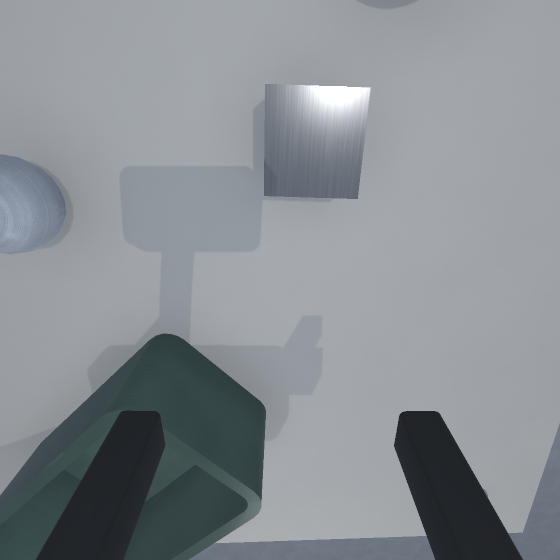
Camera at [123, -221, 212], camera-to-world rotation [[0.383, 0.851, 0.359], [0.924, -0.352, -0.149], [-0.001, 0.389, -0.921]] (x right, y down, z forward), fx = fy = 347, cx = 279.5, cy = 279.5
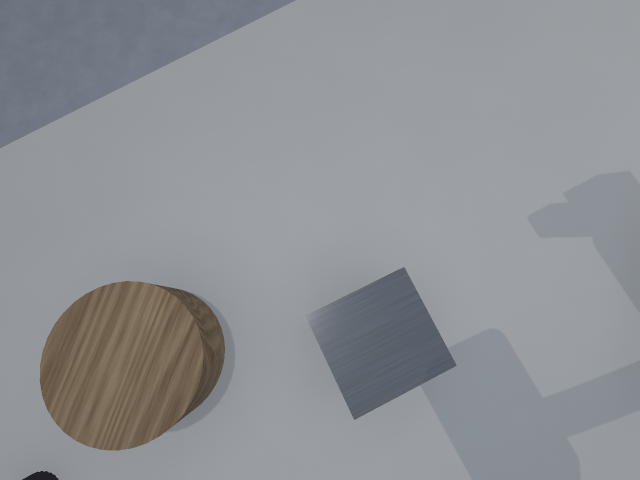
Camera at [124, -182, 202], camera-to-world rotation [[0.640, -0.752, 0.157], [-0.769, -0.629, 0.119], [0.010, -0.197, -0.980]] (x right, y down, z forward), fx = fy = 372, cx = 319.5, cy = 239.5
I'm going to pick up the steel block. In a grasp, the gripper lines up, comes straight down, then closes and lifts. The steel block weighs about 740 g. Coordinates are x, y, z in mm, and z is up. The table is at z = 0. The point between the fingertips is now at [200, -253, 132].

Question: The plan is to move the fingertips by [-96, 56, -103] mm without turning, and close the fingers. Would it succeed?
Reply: No

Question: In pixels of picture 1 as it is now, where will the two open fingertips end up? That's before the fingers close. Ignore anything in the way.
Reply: [235, 69] and [391, 69]

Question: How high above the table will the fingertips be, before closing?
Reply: 29 mm

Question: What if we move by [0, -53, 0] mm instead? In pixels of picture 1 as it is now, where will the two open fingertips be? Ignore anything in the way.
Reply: [22, 475] and [238, 475]
